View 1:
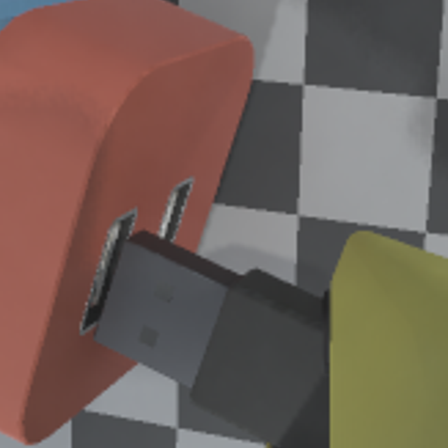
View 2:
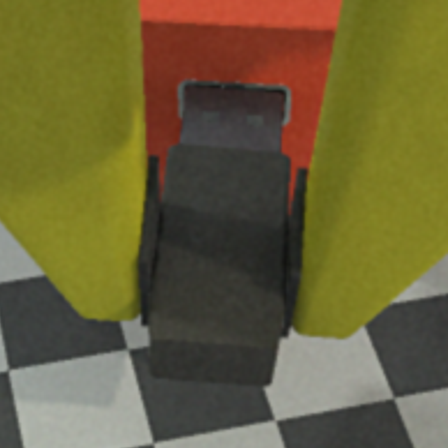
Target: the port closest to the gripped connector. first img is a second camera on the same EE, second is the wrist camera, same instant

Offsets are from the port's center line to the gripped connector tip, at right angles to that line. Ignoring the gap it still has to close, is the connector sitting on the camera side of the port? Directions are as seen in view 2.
Yes
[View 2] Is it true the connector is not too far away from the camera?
Yes
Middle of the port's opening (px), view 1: [108, 271]
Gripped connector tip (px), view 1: [117, 284]
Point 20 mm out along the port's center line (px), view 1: [278, 354]
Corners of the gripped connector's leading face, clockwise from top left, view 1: [123, 238], [143, 227], [110, 327], [91, 340]
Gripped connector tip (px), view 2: [234, 102]
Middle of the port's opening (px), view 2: [234, 103]
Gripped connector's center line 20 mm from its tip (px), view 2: [224, 216]
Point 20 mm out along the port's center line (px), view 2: [224, 215]
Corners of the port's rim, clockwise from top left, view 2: [183, 83], [286, 89], [284, 122], [183, 117]
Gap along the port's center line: 2 mm
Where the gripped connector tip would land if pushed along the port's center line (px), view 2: [235, 92]
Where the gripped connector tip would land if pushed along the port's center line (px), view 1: [100, 276]
